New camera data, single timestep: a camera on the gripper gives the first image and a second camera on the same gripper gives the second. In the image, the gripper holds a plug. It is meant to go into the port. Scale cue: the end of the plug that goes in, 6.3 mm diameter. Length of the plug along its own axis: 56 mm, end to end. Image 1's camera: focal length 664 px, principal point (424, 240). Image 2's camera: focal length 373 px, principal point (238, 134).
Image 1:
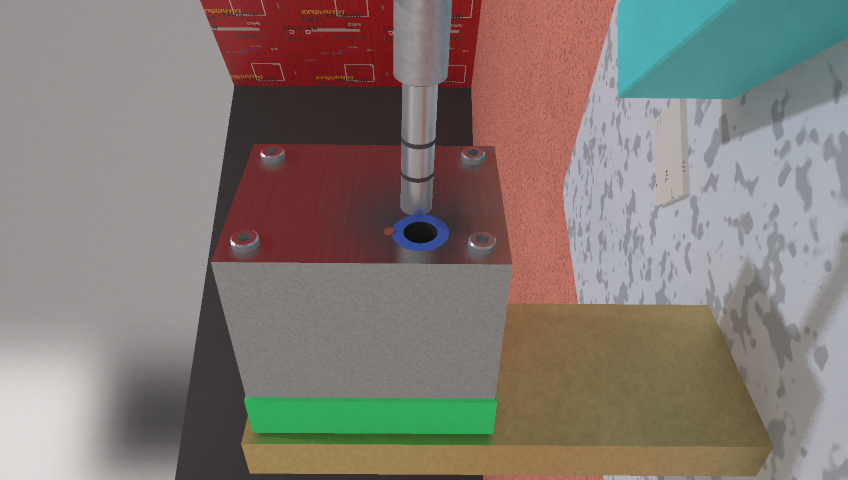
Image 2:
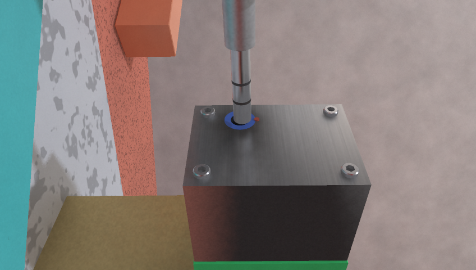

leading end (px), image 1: (416, 210)
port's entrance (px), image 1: (420, 232)
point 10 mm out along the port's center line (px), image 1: (420, 192)
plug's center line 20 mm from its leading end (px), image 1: (418, 123)
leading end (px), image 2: (242, 120)
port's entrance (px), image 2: (239, 119)
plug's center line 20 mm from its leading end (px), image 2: (240, 72)
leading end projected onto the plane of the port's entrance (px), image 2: (242, 126)
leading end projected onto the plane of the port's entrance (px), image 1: (416, 220)

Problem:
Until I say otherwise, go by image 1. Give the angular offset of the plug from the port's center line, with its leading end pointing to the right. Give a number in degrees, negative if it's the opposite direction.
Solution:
-1

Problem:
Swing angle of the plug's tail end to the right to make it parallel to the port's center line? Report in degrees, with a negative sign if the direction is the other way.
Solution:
-1

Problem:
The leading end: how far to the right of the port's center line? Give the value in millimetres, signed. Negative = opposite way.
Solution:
-1

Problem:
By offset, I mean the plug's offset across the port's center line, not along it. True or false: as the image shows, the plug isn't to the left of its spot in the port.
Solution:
False

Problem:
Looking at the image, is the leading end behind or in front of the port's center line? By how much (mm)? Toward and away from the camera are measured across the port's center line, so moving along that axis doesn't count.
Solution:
behind, 4 mm

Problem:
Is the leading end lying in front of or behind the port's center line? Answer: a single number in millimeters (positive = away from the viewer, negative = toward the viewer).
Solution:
4

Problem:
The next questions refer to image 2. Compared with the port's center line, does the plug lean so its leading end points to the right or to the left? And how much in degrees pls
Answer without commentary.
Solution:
right, 1 deg
